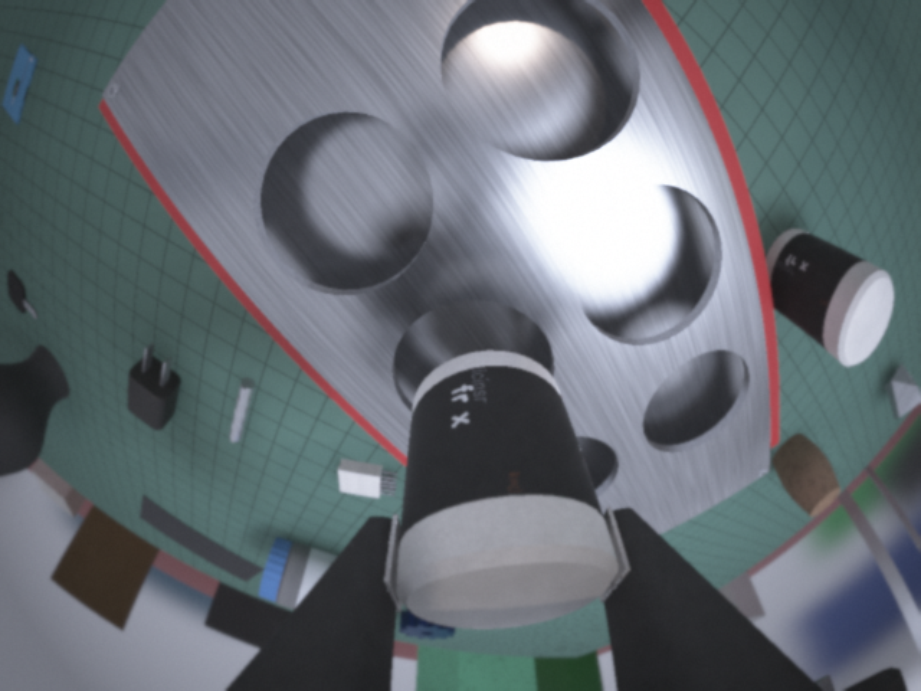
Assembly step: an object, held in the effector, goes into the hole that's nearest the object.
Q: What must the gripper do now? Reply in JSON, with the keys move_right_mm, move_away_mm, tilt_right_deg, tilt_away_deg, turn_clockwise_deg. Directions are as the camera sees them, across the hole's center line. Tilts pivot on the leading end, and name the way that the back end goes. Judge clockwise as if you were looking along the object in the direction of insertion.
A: {"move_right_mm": -3.0, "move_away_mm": -7.1, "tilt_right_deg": -1, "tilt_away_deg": -2, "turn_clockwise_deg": 0}
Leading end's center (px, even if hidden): [486, 409]
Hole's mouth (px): [473, 375]
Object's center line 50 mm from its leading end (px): [507, 579]
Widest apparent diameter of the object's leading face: 132 px
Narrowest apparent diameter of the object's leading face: 99 px
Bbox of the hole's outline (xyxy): [392, 300, 554, 435]
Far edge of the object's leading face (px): [489, 452]
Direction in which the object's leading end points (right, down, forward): [-0.03, -0.53, 0.85]
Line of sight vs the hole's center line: 35°
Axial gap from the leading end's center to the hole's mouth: 6.5 mm
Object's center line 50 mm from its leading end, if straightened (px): [500, 576]
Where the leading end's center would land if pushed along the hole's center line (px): [485, 394]
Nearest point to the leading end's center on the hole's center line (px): [474, 389]
